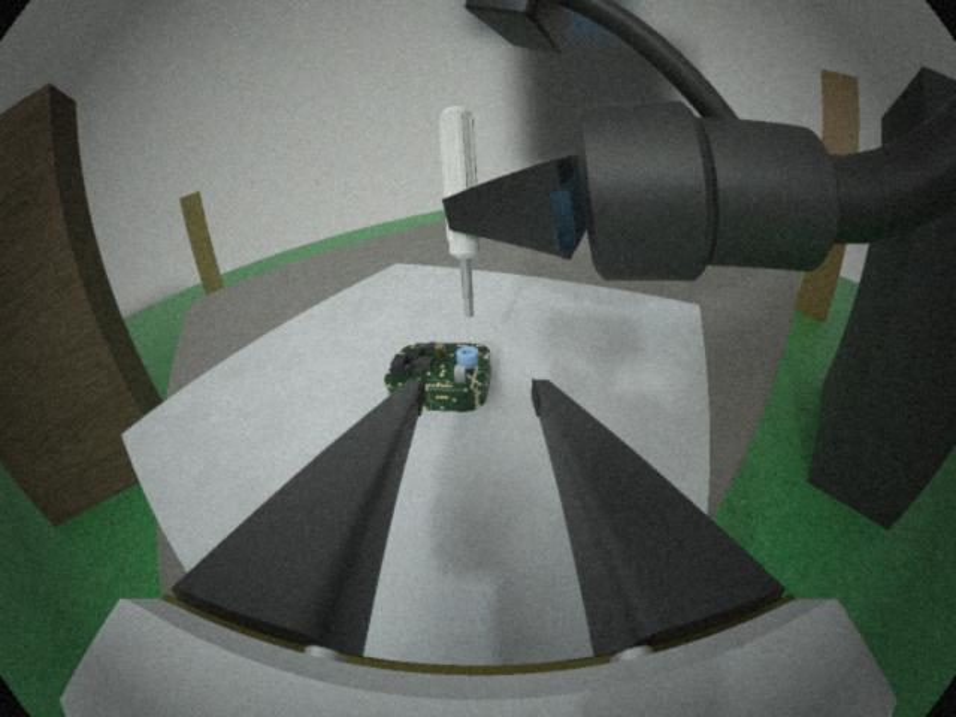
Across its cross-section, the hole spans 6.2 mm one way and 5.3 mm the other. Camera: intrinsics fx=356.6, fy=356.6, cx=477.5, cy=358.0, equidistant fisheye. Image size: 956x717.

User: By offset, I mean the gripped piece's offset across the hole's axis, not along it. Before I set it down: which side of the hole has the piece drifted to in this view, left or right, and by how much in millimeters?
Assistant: Right, 3.0 millimeters
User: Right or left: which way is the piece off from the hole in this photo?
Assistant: It's off to the right.
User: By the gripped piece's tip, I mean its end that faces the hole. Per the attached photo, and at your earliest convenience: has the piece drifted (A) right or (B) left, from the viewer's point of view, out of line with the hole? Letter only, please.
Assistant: A
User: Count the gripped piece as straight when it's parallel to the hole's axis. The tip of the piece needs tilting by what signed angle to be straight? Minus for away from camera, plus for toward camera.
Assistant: -6°
